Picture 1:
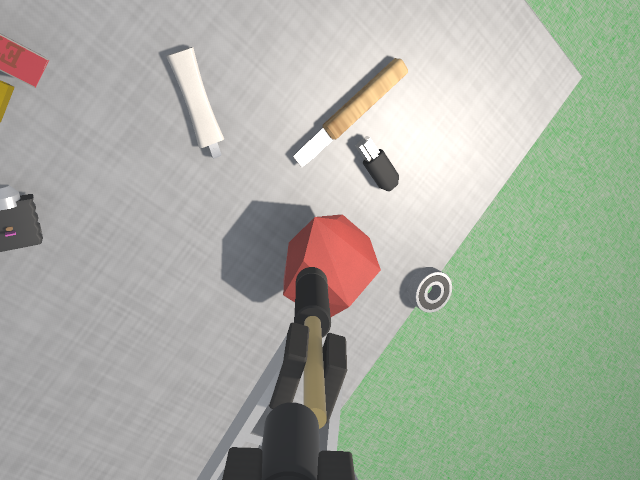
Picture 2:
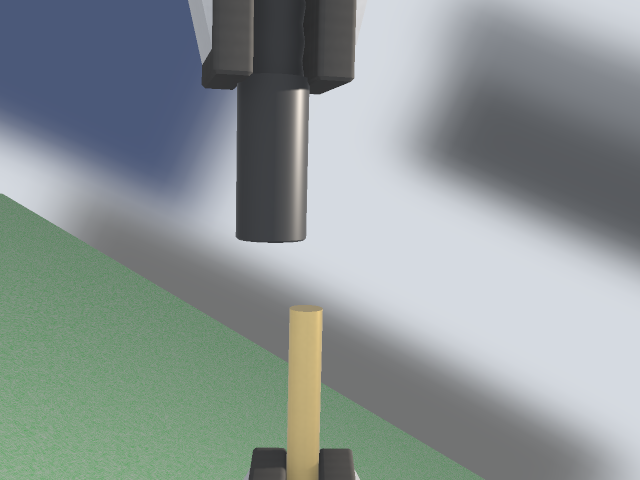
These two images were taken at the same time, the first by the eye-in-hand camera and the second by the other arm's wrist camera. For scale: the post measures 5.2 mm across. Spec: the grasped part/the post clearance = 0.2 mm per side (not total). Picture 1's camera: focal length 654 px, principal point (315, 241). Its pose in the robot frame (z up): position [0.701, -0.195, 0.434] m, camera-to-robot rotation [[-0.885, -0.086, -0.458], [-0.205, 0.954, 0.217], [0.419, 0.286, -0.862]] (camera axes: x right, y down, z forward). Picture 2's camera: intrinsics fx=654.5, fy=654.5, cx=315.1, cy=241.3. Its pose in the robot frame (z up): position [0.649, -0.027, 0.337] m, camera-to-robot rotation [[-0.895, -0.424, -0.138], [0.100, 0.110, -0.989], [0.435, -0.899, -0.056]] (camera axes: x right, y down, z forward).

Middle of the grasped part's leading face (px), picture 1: (291, 426)
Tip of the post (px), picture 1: (314, 418)
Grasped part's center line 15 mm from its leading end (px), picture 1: (289, 468)
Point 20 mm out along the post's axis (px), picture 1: (316, 470)
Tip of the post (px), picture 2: (306, 308)
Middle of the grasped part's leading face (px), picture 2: (271, 239)
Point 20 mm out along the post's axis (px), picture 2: (308, 179)
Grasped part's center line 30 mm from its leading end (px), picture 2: (274, 43)
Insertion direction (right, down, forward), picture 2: [-0.02, 0.99, 0.11]
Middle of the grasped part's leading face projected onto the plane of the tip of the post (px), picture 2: (270, 304)
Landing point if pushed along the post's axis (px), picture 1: (292, 402)
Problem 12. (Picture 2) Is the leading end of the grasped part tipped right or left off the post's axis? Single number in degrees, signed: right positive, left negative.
0
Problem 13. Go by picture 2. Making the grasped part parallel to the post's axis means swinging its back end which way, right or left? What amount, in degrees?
0°
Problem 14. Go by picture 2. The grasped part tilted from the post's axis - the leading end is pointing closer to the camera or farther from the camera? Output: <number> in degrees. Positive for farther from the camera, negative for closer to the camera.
0
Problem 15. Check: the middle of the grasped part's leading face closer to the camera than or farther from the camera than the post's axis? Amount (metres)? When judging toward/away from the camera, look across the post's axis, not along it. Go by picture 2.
Farther, 0.0025 m
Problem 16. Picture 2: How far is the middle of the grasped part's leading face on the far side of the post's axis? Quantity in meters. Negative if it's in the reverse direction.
+0.0025
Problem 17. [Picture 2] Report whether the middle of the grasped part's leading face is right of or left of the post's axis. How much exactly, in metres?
Left, 0.0057 m
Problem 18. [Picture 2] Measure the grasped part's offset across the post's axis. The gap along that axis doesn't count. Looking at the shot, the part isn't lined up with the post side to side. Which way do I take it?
Right
